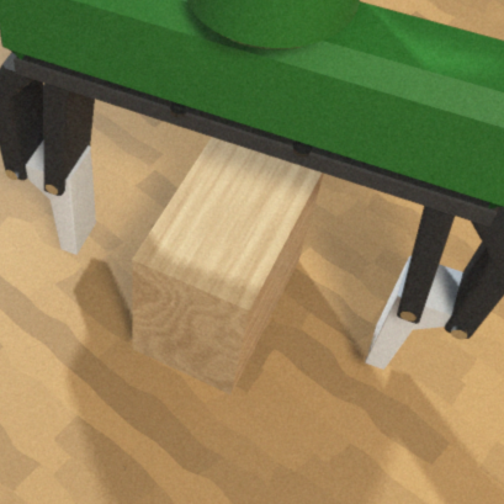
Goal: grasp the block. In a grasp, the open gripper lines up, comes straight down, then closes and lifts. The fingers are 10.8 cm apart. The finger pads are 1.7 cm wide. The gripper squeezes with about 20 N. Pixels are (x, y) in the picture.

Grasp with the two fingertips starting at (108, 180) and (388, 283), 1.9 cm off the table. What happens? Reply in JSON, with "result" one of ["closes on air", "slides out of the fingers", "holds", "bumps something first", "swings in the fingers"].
{"result": "holds"}
